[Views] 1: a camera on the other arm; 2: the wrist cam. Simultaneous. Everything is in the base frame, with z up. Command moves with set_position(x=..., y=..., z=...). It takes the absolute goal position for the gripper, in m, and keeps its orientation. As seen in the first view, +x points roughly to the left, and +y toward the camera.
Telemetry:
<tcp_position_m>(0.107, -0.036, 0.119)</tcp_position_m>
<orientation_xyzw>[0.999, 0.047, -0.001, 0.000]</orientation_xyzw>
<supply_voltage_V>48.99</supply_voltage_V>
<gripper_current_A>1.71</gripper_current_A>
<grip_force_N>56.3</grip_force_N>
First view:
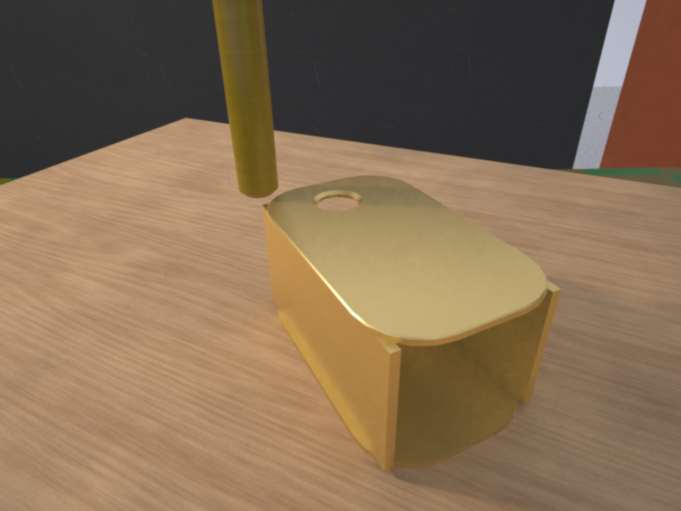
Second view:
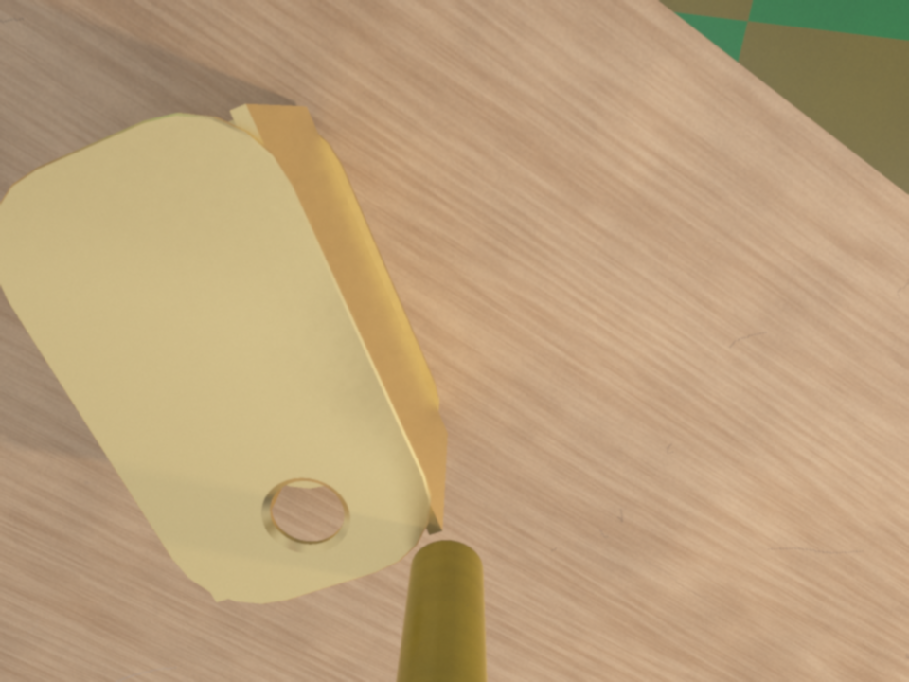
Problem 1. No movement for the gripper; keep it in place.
set_position(x=0.107, y=-0.036, z=0.119)

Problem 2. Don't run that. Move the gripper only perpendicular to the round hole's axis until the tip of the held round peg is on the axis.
set_position(x=0.077, y=-0.028, z=0.119)
